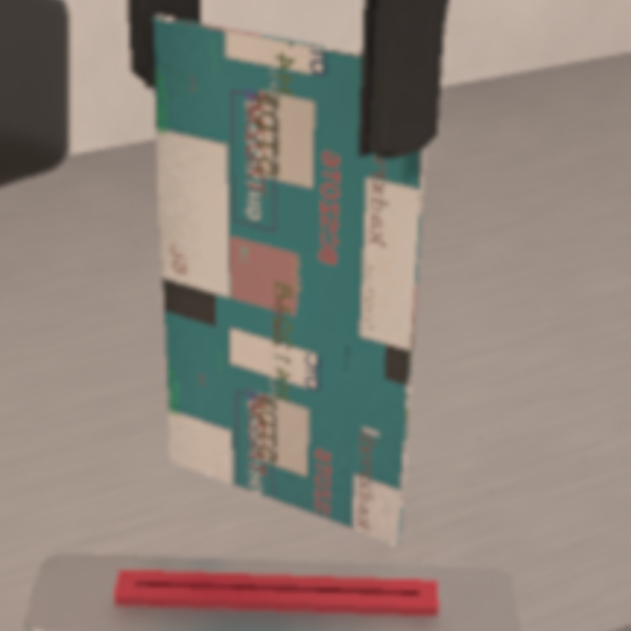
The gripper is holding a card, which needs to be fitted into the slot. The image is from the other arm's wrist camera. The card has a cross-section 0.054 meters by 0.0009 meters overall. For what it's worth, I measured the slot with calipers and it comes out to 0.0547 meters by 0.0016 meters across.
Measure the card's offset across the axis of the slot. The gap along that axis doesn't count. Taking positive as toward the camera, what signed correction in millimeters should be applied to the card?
+13.1 mm

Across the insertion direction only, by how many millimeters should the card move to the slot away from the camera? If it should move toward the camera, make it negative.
-13.1 mm

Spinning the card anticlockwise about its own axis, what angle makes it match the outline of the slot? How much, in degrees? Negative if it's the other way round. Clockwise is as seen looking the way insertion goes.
33

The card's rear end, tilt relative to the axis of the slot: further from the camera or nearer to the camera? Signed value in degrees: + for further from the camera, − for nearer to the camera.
3

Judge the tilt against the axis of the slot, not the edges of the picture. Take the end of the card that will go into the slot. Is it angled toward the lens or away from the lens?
Toward the lens

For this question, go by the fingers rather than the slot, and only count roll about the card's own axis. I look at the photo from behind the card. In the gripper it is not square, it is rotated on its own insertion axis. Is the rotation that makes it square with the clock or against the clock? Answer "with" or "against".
with

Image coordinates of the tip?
[280, 501]

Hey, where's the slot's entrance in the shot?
[276, 588]

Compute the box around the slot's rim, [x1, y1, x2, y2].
[138, 580, 415, 595]

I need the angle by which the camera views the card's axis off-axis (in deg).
59

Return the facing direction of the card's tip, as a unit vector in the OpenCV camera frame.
[-0.01, 0.82, 0.57]

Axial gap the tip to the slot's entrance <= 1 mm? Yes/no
No

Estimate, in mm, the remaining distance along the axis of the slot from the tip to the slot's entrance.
11.3 mm

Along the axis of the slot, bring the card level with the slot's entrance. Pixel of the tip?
[279, 548]
